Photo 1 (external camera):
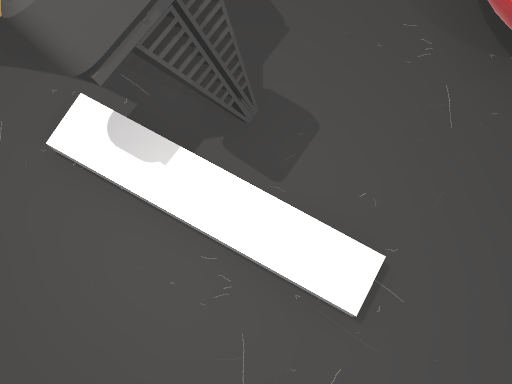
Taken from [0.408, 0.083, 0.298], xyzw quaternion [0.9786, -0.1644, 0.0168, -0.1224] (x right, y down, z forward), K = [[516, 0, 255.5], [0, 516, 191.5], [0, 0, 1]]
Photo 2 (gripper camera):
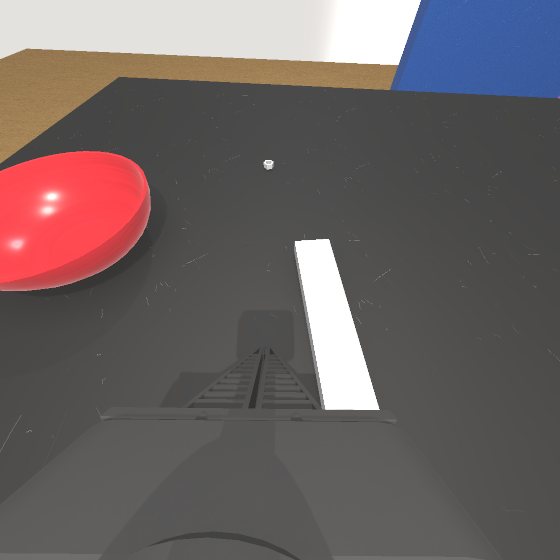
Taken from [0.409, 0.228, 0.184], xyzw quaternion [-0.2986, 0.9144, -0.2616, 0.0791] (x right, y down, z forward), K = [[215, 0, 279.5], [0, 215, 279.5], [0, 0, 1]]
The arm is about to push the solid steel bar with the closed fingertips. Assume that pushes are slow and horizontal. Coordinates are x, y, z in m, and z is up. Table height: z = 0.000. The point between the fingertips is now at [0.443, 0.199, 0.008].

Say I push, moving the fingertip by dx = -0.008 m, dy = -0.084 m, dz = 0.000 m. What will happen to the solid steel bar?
It slides, and turns clockwise by about 15° (seen from above).

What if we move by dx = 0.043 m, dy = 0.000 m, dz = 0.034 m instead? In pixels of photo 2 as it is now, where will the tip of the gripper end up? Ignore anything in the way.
[216, 301]

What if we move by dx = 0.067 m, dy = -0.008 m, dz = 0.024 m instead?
[205, 284]
